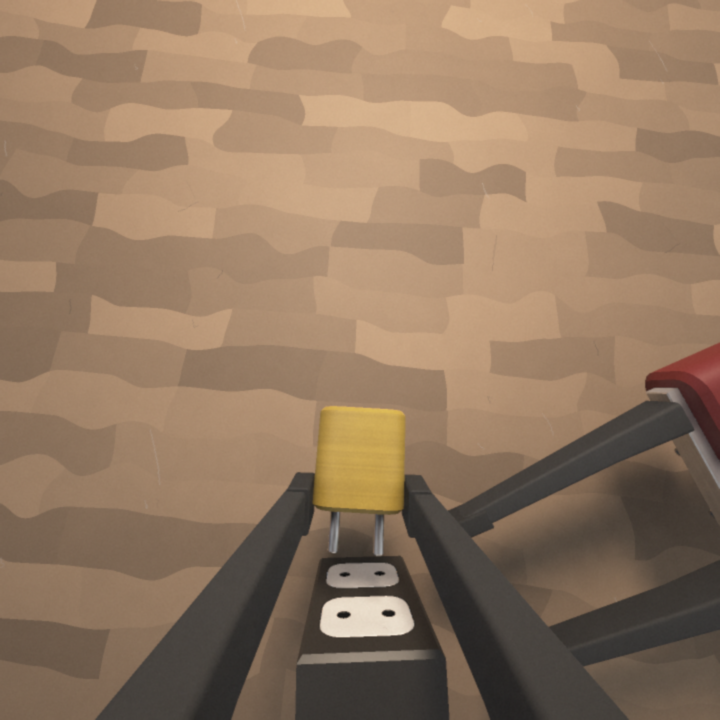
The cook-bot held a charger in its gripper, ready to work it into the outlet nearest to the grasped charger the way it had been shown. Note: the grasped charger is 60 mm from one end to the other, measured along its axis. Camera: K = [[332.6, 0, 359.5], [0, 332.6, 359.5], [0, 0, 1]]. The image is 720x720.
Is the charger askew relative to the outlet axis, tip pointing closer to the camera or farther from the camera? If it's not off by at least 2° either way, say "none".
closer
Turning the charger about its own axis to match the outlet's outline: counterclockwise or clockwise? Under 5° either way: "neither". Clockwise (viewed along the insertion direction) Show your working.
Across its tip, its midline runs from [327, 551] to [383, 554]
Matched to the outlet, that would run from [327, 551] to [382, 554]
So it's rolled about 1° clockwise
Final answer: neither
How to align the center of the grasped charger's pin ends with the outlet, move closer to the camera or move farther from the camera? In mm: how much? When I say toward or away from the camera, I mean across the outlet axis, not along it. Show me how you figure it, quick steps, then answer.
Tip at [355, 553], outlet at [366, 613]
Gap along the axis ≈ 25.9 mm
Pushed straight in, it lands at [356, 623]
Its miss has a component of 9.5 px closer to the camera
Scale that way ≈ 1.34 px/mm
Offset = 9.5 / 1.34 = 7.1 mm
Final answer: farther, 7.1 mm
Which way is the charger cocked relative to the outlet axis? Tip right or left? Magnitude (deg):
left, 4°
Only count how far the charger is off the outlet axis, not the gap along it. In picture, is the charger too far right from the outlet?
No
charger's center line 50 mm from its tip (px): [362, 431]
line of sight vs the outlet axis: 65°
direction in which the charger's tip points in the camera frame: [-0.06, 0.96, -0.26]
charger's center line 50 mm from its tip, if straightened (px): [354, 431]
